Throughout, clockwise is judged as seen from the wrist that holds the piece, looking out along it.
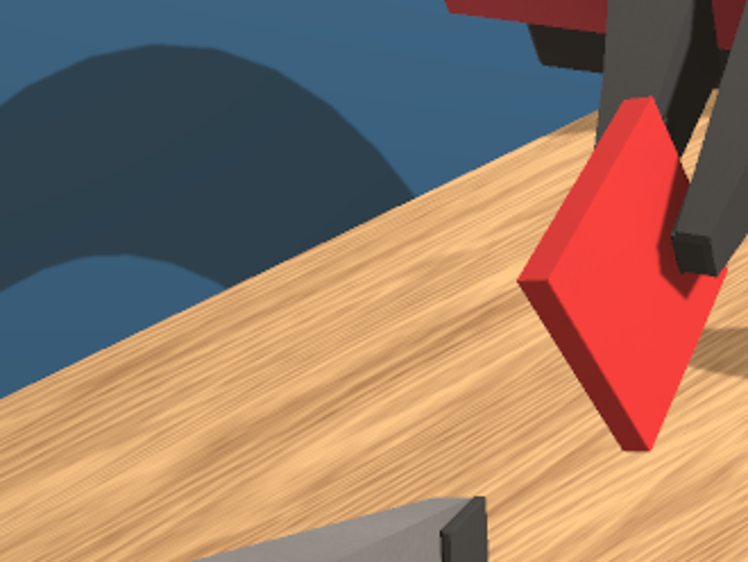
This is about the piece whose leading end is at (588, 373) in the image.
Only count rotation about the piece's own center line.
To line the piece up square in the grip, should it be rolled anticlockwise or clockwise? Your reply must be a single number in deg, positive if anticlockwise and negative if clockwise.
17
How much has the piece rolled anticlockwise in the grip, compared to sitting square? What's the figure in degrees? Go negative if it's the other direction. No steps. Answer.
-17
